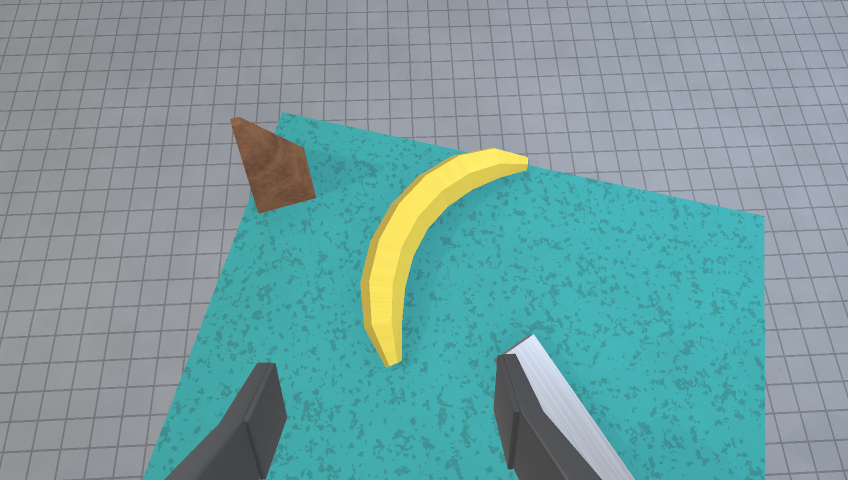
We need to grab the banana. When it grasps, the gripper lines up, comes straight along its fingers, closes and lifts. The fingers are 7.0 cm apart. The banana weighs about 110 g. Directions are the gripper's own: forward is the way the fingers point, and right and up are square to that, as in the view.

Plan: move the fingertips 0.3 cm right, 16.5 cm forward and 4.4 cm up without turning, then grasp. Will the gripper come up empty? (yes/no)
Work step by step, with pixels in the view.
Open fingertips: (348, 151) and (454, 149)
Their height above the table: 5.5 cm
Way in: clear.
Between the pads: nothing. They close 2.8 cm to the side of it.
Answer: yes

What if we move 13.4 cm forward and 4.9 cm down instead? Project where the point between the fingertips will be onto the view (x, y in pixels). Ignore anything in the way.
(402, 295)

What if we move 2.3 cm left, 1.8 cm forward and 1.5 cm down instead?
(335, 382)

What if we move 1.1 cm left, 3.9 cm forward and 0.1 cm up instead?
(367, 315)
